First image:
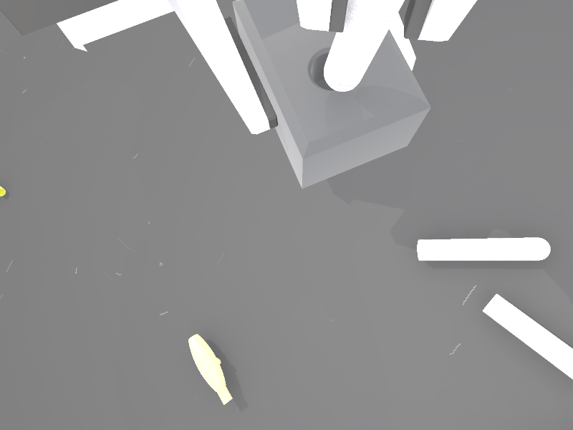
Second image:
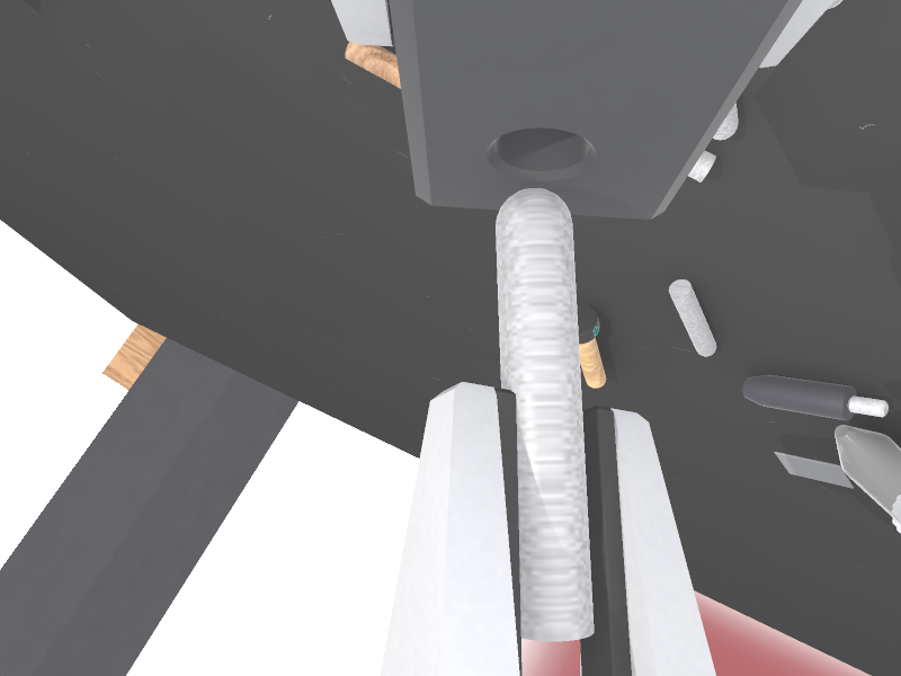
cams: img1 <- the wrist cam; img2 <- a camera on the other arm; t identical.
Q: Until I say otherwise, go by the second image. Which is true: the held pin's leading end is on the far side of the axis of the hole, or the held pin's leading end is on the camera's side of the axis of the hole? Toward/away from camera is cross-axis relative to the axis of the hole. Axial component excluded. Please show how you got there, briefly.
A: The second image: leading end at x=532, y=191, hole at x=540, y=156
The first image: leading end at x=339, y=80, hole at x=332, y=69
Let g be the gap along the axis, d the offset away from the second image's camera, and s the offset to the right in the second image
s ≈ -0.6 mm
In the second image it looks 3.2 mm out along the axis: 0.88 g + 0.47 d = 3.2
In the first image it looks -1.9 mm out along the axis: 0.51 g - 0.7 d + 0.5 s = -1.9
Solving: g = 1.7 mm, d = 3.6 mm
So: far side
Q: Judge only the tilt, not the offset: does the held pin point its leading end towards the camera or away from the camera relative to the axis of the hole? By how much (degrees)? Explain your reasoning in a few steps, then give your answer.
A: If it were straight, the held pin would be seen about 64° from end-on
It's seen about 70° from end-on
Its rear end leans 70 - 64 = 6° away from the camera, so its leading end points towards the camera
So: towards, 6°
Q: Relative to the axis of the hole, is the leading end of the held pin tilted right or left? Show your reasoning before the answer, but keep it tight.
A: Leading end at x=532, y=191
30 mm back along its center line: x=546, y=514
If it were straight, that would be at x=515, y=514
The difference has a component of 31.9 px right
At about 11.58 px/mm, that's 31.9 / 11.58 = 2.8 mm
Its rear end leans asin(2.8 / 30) = 5° that way, so its leading end points left
So: left
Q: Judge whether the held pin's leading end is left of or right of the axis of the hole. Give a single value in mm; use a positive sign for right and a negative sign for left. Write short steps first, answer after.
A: Leading end at x=532, y=191, hole at x=540, y=156
Gap along the axis ≈ 1.8 mm
Pushed straight in, it lands at x=533, y=174
Its miss has a component of 6.7 px left
Scale that way ≈ 10.76 px/mm
Offset = 6.7 / 10.76 = 0.6 mm
So: -0.6
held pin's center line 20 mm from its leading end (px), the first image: x=367, y=18
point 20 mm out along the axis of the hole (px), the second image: x=529, y=371
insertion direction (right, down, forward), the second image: [0.08, -0.97, 0.24]
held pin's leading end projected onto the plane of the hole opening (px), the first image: x=338, y=85
